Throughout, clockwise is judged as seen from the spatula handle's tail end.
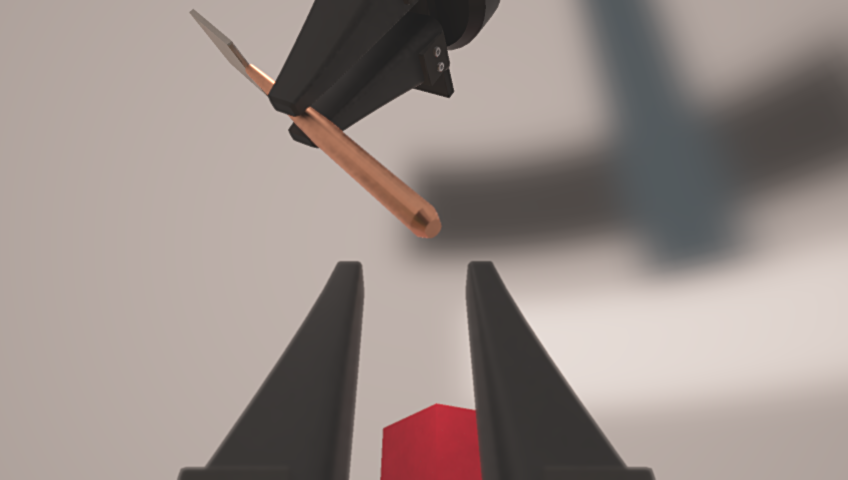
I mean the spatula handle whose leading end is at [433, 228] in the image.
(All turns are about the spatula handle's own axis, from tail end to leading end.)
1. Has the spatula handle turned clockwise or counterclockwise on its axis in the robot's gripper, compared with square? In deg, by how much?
Clockwise, 6°

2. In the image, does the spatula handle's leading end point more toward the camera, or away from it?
Toward
